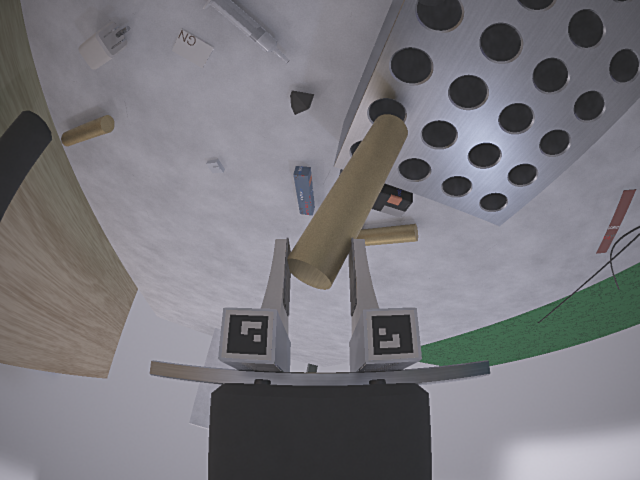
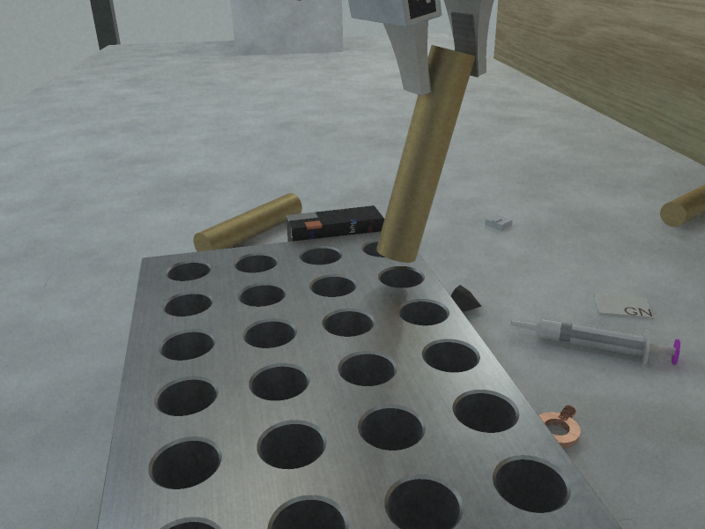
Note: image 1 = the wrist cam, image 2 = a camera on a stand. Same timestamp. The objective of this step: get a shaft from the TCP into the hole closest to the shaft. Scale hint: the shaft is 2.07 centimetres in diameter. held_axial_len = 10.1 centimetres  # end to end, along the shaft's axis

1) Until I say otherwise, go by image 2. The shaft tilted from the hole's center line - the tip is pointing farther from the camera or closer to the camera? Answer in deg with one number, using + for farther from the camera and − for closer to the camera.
-8
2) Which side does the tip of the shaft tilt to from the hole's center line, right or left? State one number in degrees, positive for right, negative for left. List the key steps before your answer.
Tip at (396, 254)
50 mm back along its center line: (422, 158)
If it were straight, that would be at (397, 159)
The difference has a component of 25.7 px right
At about 2.11 px/mm, that's 25.7 / 2.11 = 12.2 mm
Its back end leans asin(12.2 / 50) = 14° that way, so its tip points left
Answer: -14
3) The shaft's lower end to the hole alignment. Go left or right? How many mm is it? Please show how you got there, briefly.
Tip at (396, 254), hole at (401, 276)
Gap along the axis ≈ 13.3 mm
Pushed straight in, it lands at (395, 277)
Its miss has a component of 5.5 px left
Scale that way ≈ 1.94 px/mm
Offset = 5.5 / 1.94 = 2.8 mm
Answer: Right, 2.8 mm
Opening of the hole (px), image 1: (386, 114)
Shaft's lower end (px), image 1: (390, 129)
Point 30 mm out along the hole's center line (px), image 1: (384, 146)
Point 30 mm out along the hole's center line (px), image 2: (402, 223)
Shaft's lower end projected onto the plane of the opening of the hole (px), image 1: (391, 116)
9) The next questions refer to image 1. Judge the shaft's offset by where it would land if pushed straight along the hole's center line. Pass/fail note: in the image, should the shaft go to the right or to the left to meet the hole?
To the left
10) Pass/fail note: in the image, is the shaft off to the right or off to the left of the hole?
Off to the right
